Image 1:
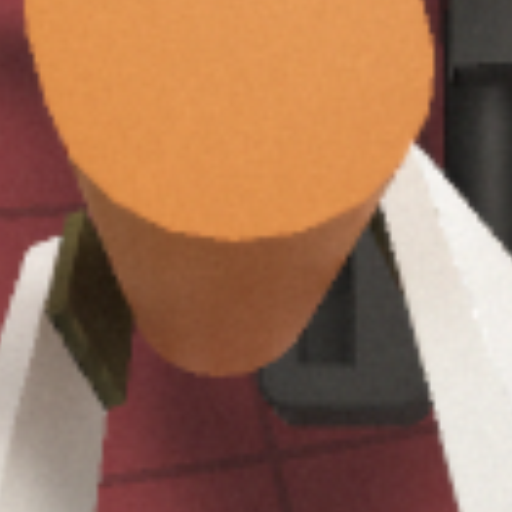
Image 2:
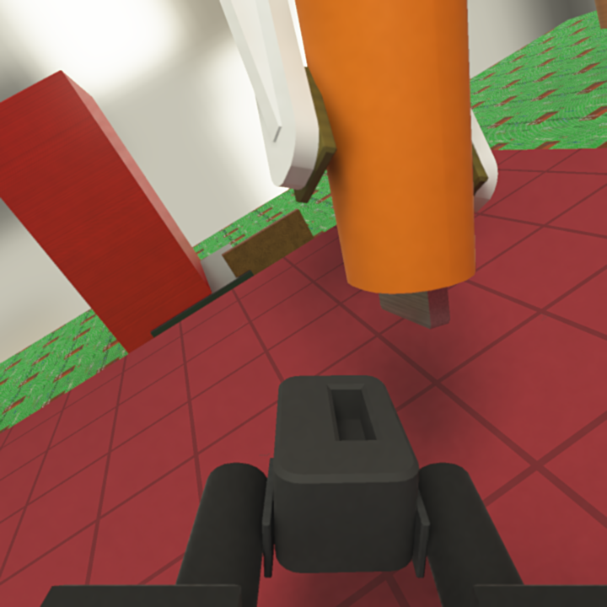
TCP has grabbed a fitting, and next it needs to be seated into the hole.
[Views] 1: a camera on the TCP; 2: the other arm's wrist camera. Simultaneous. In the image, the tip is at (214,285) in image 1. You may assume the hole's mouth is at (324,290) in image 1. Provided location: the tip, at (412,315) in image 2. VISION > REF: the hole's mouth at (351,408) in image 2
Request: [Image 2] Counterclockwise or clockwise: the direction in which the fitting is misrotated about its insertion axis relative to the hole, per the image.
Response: counterclockwise

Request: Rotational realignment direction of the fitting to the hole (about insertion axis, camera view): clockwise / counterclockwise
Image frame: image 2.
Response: clockwise

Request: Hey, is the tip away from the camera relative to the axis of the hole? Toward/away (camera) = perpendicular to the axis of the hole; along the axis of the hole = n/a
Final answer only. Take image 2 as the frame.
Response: yes

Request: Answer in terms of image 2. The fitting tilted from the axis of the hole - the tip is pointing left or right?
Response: right

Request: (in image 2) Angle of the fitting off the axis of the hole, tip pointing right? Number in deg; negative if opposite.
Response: 9
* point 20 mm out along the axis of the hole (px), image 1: (310,246)
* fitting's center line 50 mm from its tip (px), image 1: (221,126)
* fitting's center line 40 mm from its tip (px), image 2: (384,65)
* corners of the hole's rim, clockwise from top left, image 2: (330,385), (361,385), (377,437), (339,437)
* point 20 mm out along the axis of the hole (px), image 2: (354,298)
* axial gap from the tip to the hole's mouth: 16 mm
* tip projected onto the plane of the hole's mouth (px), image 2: (407,399)
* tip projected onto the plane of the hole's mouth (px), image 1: (235,317)
